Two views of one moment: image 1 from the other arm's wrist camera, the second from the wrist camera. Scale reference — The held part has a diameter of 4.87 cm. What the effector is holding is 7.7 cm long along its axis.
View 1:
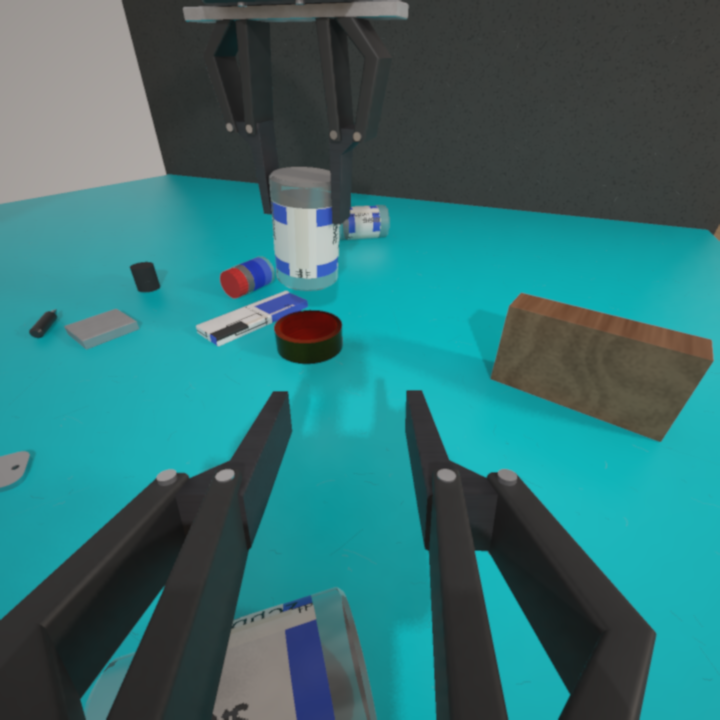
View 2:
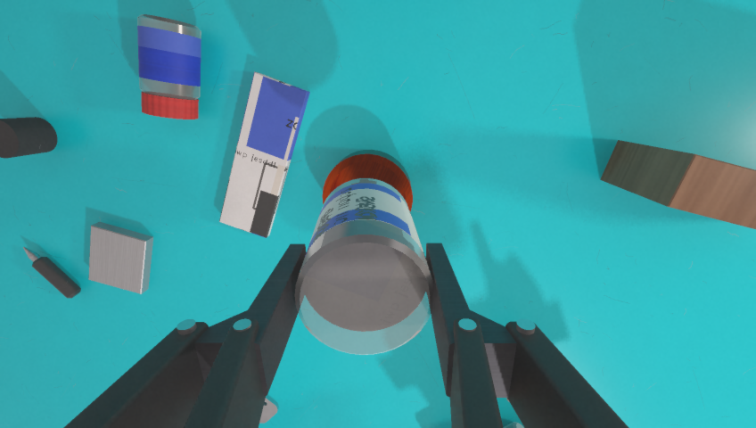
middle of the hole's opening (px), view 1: [308, 325]
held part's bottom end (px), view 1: [307, 277]
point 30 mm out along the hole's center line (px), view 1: [305, 293]
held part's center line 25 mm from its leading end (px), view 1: [306, 247]
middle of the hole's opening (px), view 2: [367, 199]
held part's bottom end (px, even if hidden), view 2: [365, 220]
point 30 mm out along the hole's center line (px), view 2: [363, 212]
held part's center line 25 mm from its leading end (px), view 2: [365, 239]
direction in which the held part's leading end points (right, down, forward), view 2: [-0.03, -0.34, 0.94]
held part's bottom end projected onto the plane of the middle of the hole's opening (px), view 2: [371, 199]
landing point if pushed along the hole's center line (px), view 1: [311, 325]
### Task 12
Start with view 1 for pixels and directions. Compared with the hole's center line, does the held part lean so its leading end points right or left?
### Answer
left
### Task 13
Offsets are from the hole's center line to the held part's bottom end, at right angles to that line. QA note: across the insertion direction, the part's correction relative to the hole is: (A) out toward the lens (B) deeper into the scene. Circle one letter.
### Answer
B
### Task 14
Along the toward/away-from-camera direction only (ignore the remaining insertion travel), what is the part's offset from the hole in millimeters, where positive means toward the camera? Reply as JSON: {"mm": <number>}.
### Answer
{"mm": 1}
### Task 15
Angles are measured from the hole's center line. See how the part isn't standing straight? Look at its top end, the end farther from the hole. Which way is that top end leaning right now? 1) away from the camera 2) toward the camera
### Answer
2
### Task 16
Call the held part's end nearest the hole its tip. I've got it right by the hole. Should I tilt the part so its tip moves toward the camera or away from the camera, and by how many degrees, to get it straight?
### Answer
Tip toward the camera, 5°
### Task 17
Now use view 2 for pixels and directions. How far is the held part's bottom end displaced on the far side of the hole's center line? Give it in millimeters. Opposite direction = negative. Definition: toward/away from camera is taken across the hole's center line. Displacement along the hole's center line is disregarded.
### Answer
-1
